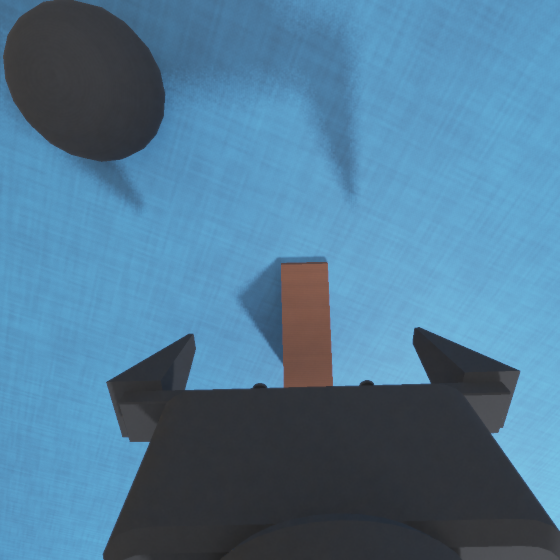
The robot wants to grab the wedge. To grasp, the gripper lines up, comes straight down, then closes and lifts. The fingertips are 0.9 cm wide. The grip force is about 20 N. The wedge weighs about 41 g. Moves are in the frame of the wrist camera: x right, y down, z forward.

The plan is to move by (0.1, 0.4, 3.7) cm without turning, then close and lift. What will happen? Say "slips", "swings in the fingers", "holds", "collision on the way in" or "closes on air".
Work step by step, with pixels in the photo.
Open fingertips: (213, 335) and (389, 330)
Their height above the table: 1.3 cm
Way in: clear.
The fingers overlap it by 1.5 cm from their tips.
Width at the pads: 2.5 cm
Once gripped, the pads press on it head-on.
Weight: about 41 g
Center of mass: (305, 346), 0.8 cm horizontally from the middle of where it's gripped
The pads can hold that.
Answer: holds
